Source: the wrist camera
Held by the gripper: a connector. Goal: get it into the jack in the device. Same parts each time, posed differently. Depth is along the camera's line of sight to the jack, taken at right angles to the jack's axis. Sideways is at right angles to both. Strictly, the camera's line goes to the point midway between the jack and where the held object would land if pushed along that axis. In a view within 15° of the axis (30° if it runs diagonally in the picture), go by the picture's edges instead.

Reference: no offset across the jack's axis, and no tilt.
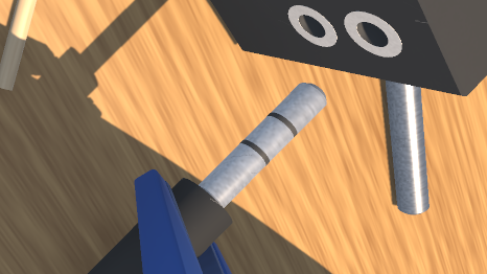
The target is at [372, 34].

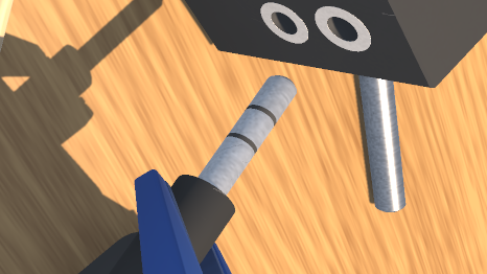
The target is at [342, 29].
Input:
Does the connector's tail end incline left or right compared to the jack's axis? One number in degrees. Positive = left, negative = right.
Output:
-8
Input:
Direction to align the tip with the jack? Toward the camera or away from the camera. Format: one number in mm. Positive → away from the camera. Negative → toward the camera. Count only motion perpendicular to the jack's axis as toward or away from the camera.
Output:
-6.0
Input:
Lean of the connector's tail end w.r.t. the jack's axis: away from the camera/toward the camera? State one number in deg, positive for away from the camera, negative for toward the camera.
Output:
-9

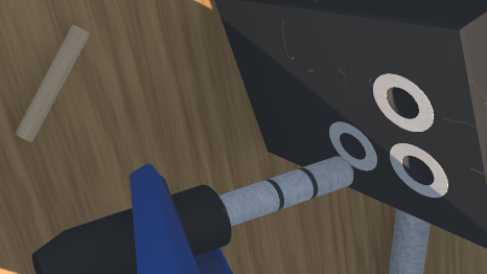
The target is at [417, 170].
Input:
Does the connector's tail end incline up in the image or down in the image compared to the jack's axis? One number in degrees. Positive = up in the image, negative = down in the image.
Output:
13
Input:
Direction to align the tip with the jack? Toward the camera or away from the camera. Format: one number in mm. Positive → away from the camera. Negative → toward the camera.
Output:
-8.0
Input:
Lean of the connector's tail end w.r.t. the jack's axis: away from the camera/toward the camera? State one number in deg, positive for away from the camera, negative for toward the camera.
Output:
-9

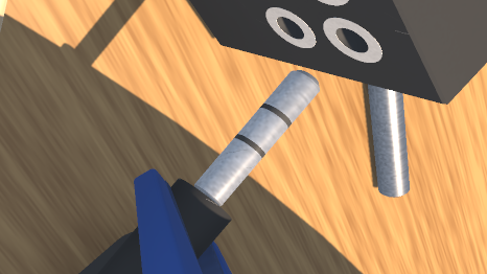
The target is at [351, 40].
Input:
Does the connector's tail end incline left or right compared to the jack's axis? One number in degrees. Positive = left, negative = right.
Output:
-2
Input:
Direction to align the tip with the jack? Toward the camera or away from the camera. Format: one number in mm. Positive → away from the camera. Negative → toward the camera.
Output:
-1.1
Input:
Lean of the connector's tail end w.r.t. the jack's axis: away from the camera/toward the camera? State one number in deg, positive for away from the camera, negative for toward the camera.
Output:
3

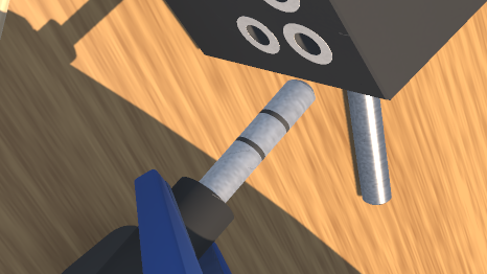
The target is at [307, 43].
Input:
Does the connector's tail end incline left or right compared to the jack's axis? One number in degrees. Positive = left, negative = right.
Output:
-3
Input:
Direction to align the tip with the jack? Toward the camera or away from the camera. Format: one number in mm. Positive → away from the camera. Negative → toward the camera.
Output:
7.5
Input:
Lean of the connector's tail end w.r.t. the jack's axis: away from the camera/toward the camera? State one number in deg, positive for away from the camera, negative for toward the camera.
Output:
-6

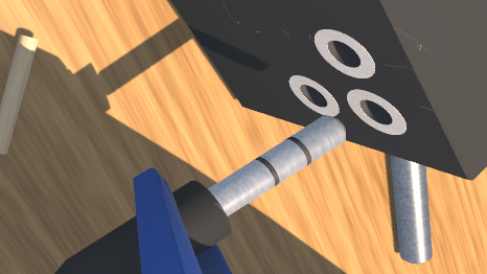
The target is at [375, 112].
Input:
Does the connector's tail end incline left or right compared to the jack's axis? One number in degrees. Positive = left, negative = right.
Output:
12
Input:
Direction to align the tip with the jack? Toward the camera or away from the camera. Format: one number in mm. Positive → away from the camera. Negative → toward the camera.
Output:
-4.0
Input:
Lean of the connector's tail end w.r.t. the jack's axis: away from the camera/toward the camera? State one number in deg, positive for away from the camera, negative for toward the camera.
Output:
-7

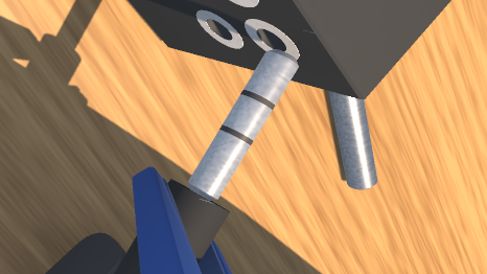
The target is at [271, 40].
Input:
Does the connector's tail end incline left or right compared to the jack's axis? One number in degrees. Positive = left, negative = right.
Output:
-10
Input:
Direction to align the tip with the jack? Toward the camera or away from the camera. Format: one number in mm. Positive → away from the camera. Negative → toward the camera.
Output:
3.4
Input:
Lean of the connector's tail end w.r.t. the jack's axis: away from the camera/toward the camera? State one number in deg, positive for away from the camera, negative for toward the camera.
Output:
9

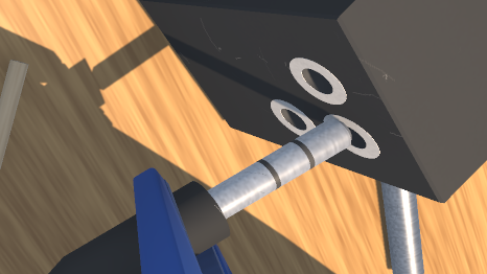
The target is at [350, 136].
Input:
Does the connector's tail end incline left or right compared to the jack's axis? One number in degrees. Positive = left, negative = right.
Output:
14
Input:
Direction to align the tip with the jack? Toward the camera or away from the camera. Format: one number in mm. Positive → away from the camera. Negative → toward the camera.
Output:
1.7
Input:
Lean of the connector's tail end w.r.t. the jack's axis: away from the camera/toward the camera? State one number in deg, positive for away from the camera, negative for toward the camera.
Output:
-5
